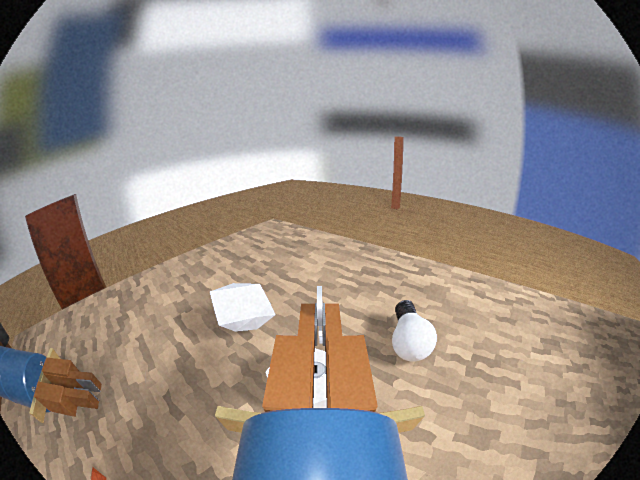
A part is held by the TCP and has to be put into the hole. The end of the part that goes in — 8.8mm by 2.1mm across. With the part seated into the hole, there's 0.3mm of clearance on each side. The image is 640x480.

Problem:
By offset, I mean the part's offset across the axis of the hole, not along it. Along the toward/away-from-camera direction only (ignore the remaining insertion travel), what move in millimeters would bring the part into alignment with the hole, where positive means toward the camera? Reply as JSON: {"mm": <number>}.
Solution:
{"mm": -3.0}
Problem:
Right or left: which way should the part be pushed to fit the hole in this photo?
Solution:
It should be pushed to the left.
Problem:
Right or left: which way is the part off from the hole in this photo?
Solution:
It's off to the right.
